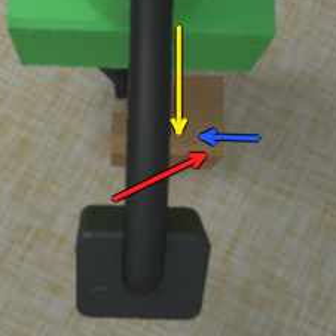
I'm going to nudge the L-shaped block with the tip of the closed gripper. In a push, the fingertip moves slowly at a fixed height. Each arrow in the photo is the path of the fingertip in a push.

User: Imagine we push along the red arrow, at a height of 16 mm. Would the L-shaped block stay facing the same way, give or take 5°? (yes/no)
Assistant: no
